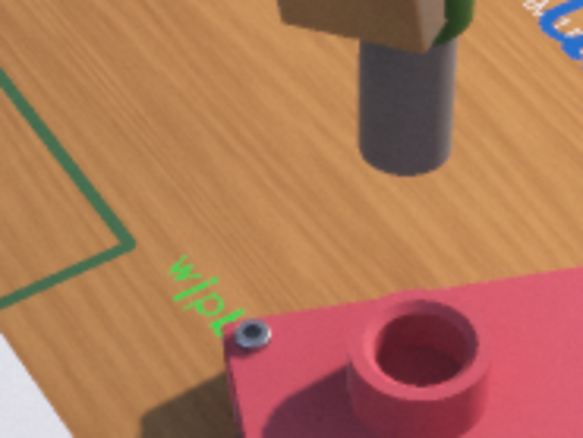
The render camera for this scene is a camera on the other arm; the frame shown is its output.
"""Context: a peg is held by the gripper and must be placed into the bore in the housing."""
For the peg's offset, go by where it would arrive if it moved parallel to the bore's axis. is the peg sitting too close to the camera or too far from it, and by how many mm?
too far from the camera, 5 mm

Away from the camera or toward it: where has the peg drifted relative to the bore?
Away from it

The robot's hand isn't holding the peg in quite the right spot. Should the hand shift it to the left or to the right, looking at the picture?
It should shift it to the right.

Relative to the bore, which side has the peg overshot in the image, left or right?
Left

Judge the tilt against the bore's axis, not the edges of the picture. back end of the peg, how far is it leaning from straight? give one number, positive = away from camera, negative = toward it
+4°

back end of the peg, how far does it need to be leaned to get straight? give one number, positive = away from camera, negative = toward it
-4°

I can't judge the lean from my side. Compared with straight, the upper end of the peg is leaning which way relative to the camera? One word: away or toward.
away
